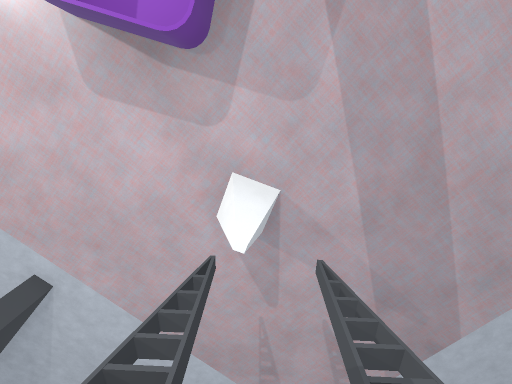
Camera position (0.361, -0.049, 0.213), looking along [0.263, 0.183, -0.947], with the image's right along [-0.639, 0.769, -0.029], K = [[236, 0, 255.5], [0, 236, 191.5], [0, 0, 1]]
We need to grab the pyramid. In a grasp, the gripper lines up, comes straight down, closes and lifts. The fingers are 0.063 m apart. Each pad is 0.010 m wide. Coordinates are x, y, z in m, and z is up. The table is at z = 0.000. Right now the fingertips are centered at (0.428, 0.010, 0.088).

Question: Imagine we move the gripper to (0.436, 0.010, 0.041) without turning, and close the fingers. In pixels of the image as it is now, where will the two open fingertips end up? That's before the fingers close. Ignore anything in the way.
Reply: (221, 233) and (297, 236)

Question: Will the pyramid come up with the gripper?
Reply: Yes

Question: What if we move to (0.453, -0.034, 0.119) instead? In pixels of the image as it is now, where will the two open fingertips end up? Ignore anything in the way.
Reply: (104, 282) and (230, 287)

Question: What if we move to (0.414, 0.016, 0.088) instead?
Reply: (237, 252) and (339, 256)

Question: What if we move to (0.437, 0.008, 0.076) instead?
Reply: (208, 258) and (301, 261)

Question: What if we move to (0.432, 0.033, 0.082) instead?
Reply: (240, 279) and (334, 283)
